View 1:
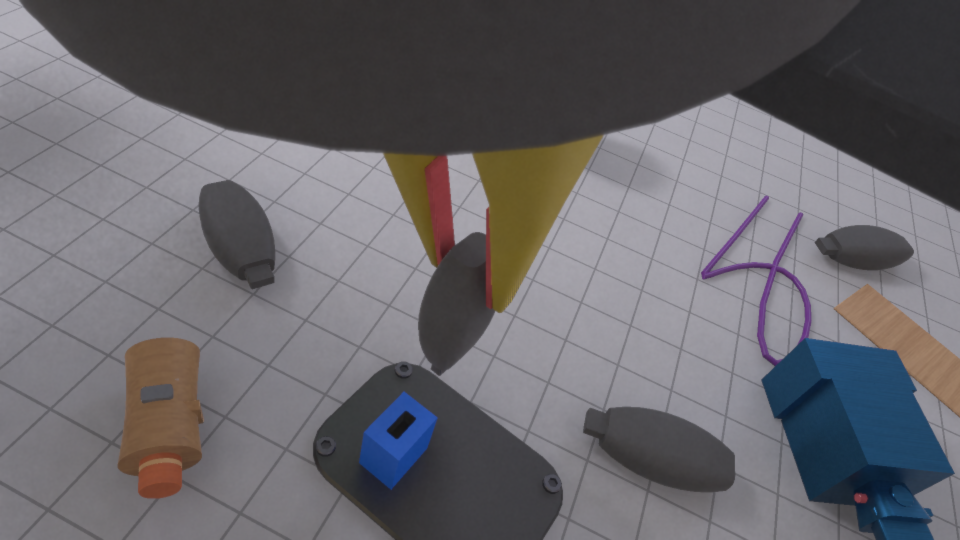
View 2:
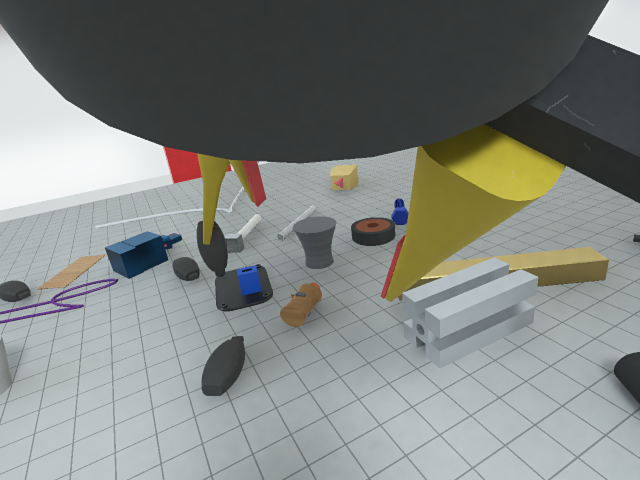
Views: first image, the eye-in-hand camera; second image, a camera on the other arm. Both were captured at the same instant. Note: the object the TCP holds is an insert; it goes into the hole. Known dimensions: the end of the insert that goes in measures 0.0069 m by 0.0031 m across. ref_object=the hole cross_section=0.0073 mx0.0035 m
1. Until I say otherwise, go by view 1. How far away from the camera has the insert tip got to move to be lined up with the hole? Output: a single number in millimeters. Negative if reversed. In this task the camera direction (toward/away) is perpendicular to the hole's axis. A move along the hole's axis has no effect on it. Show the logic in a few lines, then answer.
View 1: tip at (443, 365), hole at (401, 424)
View 2: tip at (220, 274), hole at (246, 270)
Let g be the gap along the axis, d the offset away from view 1's camera, and s the offset to the right in view 1
s ≈ 5.8 mm
In view 1 it looks 16.3 mm out along the axis: 0.46 g + 0.88 d - 0.04 s = 16.3
In view 2 it looks 1.1 mm out along the axis: 0.9 g - 0.18 d + 0.4 s = 1.1
Solving: g = 2.2 mm, d = 17.6 mm
Final answer: -17.6
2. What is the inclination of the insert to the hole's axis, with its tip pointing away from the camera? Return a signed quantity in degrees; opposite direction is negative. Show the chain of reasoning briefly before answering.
Tip at (443, 365)
30 mm back along its center line: (465, 285)
If it were straight, that would be at (466, 290)
The difference has a component of 4.0 px further from the camera
At about 3.51 px/mm, that's 4.0 / 3.51 = 1.1 mm
Its top leans asin(1.1 / 30) = 2° that way, so its tip points nearer to the camera
Final answer: -2
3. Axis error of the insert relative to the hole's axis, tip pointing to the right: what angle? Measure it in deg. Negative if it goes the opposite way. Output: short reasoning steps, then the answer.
Tip at (443, 365)
30 mm back along its center line: (465, 285)
If it were straight, that would be at (466, 290)
The difference has a component of 2.6 px to the left
At about 4.65 px/mm, that's 2.6 / 4.65 = 0.6 mm
Its top leans asin(0.6 / 30) = 1° that way, so its tip points to the right
Final answer: 1
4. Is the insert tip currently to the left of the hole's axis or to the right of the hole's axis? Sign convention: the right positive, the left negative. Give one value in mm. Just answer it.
5.8
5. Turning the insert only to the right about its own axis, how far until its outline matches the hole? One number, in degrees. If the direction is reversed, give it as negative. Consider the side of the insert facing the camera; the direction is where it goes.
3
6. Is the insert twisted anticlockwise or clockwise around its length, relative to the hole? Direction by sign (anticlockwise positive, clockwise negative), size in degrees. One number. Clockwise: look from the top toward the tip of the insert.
-3
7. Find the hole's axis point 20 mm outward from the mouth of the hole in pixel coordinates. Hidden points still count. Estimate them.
(412, 380)
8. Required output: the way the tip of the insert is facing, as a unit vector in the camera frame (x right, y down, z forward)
[-0.20, 0.68, 0.71]
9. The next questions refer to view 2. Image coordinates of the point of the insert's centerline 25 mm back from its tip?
(211, 243)
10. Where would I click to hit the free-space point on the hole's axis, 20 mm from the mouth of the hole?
(241, 245)
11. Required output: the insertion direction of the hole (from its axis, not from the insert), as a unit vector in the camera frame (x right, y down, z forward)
[0.12, 0.91, 0.40]
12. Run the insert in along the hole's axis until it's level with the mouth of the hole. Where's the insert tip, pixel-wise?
(221, 277)
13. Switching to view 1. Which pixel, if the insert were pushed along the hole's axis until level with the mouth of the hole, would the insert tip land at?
(442, 370)
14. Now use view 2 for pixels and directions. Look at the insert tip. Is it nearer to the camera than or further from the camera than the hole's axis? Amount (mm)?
Nearer, 1.4 mm
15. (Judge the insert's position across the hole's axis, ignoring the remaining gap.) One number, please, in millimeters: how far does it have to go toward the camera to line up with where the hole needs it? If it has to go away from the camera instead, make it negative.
-1.4 mm
